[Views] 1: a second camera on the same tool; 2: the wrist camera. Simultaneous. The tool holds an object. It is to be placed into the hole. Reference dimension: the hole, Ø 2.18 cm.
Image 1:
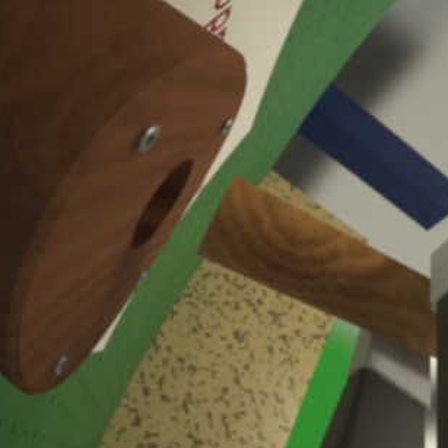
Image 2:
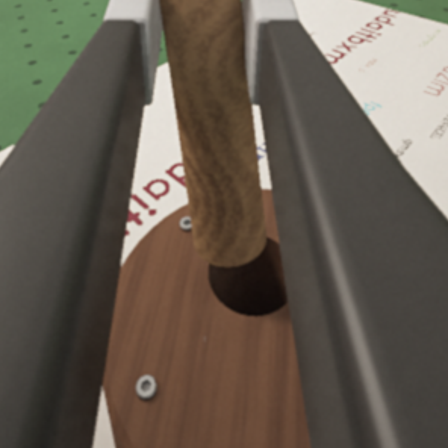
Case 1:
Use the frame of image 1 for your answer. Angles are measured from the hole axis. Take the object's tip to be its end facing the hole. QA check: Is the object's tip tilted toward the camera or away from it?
The tip is tilted 5.5° toward the camera.
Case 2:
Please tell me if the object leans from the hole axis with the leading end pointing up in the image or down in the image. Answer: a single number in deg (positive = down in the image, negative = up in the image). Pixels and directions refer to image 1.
+8.3
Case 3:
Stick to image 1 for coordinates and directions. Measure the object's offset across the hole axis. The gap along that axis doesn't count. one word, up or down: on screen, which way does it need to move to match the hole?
down
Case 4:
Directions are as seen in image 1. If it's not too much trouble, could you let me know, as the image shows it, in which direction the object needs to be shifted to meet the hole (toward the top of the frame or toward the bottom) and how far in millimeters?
Toward the bottom of the frame, 4.5 mm
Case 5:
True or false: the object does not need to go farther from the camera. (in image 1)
False
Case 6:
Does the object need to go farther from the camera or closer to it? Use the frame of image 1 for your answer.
Farther from the camera, by 2.3 mm.
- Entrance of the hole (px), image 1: (162, 204)
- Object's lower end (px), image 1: (215, 214)
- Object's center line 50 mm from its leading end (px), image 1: (410, 309)
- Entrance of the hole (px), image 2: (251, 271)
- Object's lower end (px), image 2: (229, 237)
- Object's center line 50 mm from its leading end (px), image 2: (205, 40)
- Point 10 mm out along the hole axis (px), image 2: (251, 241)
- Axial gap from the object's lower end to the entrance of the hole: 11.2 mm
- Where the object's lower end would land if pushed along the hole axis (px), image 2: (231, 270)
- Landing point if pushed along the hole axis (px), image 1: (172, 183)
